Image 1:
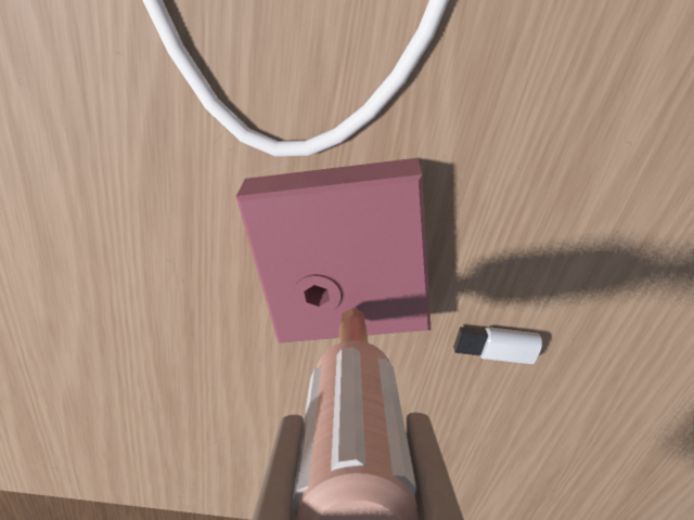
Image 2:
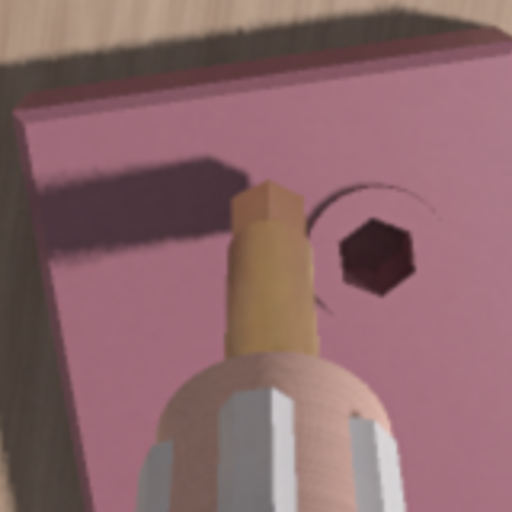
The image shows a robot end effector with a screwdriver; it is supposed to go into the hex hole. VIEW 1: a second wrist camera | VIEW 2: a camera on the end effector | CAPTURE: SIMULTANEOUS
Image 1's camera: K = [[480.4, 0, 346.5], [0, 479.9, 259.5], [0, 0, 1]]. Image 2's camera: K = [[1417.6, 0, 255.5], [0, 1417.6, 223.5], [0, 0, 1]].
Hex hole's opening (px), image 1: (316, 295)
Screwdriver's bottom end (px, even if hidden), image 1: (352, 318)
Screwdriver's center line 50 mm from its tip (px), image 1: (354, 387)
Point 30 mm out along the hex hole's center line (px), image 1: (309, 350)
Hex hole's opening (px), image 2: (377, 257)
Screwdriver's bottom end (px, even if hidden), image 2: (268, 212)
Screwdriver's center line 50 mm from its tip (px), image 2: (274, 491)
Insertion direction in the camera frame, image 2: [-0.03, -0.25, 0.97]
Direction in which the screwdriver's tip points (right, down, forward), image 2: [0.00, -0.52, 0.85]
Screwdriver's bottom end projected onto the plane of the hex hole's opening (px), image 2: (267, 203)
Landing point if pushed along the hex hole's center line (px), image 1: (353, 311)

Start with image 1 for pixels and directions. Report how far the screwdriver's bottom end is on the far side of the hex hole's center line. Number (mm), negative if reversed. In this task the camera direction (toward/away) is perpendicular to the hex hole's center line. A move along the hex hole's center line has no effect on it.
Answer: +6

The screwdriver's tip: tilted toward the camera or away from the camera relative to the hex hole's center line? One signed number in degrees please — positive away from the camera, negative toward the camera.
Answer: +17

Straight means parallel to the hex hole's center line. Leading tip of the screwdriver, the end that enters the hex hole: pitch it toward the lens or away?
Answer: Toward the lens

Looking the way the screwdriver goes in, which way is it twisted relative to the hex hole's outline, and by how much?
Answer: Clockwise, 6°

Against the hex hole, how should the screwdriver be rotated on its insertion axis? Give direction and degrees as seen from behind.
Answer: Anticlockwise 6°

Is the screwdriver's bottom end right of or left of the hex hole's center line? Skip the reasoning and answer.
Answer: Right

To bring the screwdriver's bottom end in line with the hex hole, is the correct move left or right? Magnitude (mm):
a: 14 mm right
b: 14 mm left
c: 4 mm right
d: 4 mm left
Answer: b
